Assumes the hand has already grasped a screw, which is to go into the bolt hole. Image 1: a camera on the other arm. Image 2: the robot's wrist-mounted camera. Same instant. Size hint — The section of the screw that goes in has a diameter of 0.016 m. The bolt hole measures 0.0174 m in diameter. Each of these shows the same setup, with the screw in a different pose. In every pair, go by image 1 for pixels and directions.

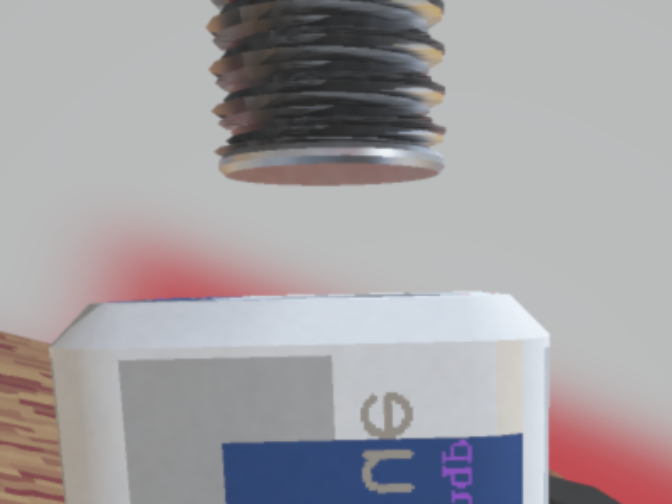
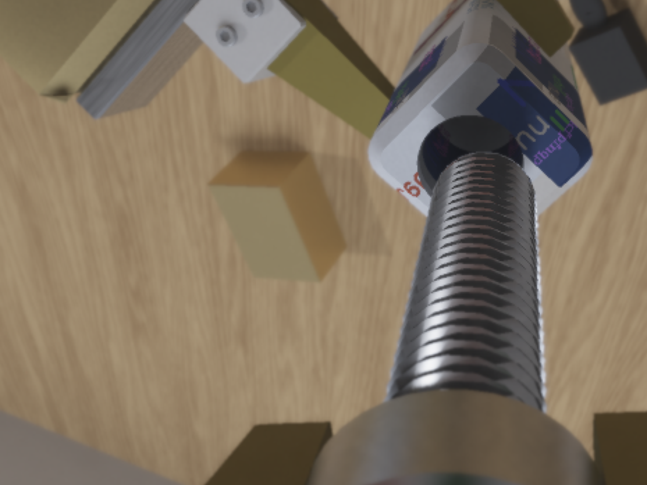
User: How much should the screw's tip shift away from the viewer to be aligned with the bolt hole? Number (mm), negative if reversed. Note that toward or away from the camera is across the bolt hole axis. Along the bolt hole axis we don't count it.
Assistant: -3.2
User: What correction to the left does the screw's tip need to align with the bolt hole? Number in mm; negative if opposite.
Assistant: -0.2
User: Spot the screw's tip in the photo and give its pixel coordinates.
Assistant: [333, 175]
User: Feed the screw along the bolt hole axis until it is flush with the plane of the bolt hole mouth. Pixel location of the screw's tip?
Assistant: [337, 295]

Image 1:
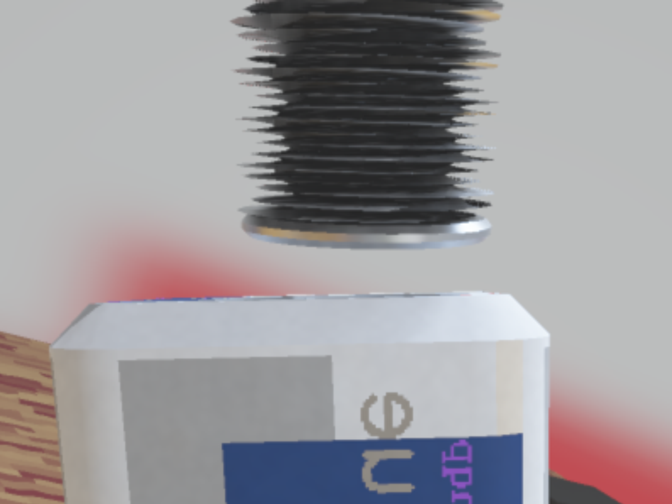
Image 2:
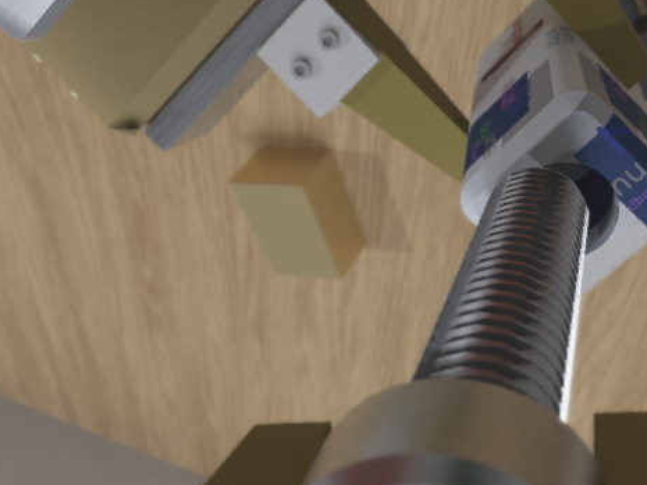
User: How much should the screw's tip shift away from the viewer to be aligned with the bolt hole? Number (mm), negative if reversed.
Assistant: 4.4
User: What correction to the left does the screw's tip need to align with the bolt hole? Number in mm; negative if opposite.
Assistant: 1.8
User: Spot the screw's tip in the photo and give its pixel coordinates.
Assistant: [367, 236]
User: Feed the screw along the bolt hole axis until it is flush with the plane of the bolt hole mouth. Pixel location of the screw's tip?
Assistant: [369, 296]

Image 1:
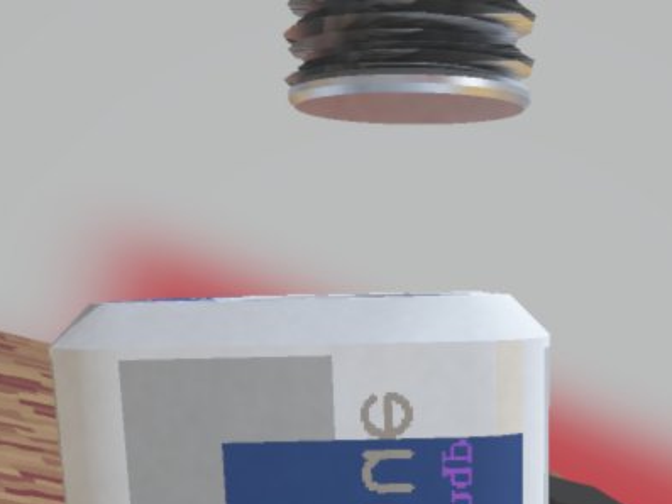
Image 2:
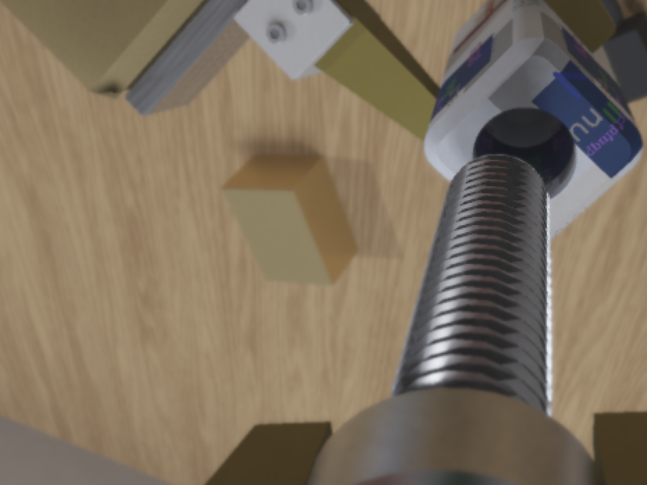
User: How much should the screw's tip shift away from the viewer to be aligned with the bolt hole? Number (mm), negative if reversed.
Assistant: 1.2
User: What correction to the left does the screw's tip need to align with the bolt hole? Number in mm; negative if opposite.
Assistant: 4.9
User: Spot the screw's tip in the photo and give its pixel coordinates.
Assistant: [409, 110]
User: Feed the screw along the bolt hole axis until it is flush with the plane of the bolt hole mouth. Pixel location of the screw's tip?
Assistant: [413, 295]

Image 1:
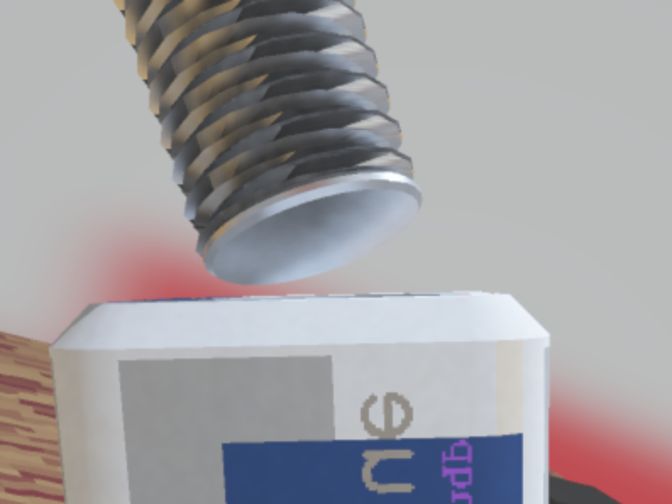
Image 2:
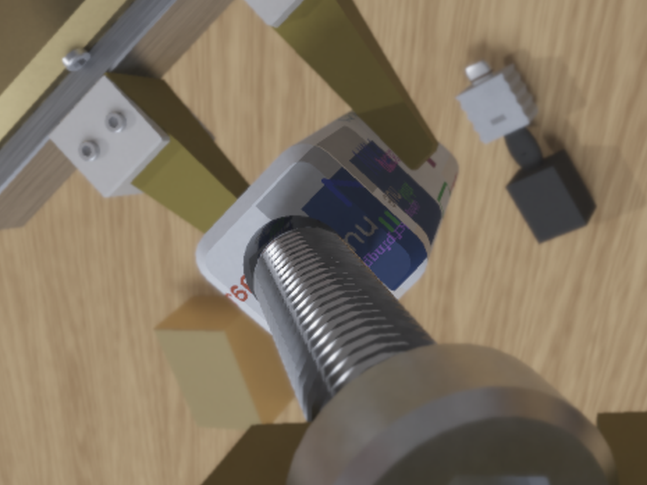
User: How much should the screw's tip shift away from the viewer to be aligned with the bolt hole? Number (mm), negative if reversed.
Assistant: -1.5
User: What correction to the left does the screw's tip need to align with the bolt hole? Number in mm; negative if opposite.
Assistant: -1.4
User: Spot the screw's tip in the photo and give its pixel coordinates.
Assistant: [316, 240]
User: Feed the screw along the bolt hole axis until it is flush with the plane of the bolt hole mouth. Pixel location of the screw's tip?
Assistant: [319, 296]

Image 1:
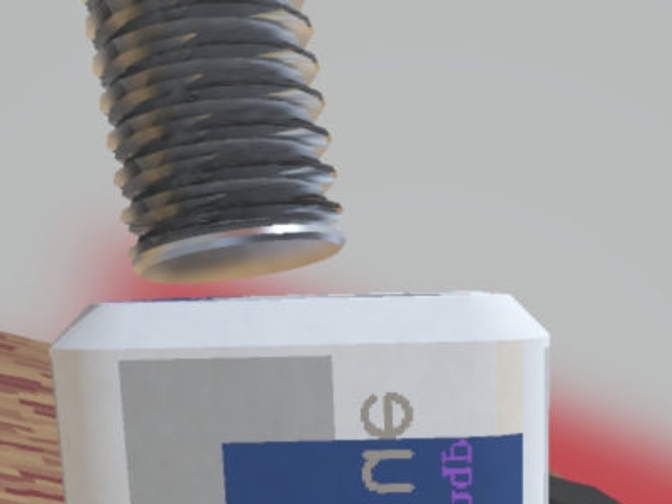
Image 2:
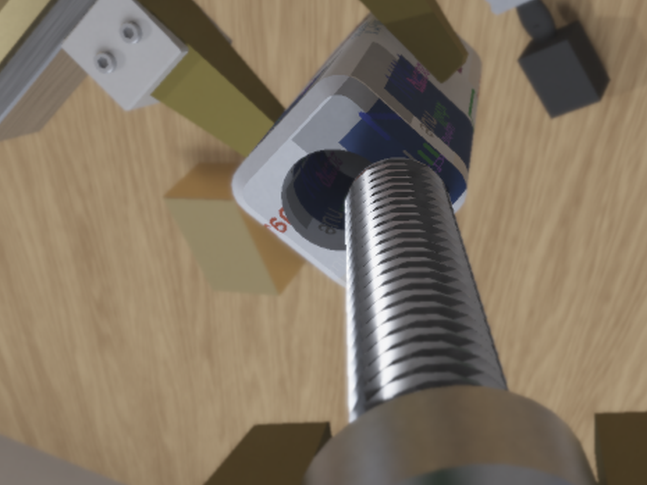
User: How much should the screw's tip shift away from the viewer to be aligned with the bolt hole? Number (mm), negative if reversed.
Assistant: -7.0
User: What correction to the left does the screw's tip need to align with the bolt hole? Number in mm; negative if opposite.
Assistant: -6.7
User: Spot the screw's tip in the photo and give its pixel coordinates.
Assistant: [242, 262]
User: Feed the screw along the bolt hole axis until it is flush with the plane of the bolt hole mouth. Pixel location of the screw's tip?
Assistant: [244, 297]
